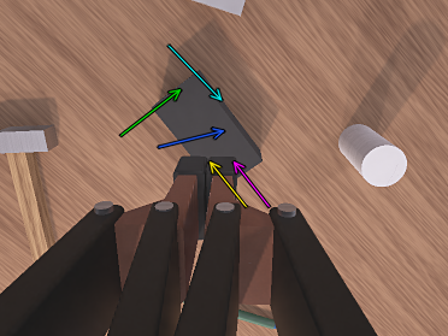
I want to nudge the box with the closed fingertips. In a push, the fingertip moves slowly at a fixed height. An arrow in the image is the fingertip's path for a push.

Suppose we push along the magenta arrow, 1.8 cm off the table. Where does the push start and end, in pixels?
From (269, 206) to (234, 162)

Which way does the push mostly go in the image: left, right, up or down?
up

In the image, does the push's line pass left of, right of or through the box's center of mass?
Through it

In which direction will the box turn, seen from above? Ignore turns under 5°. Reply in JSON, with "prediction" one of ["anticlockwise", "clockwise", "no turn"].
{"prediction": "no turn"}
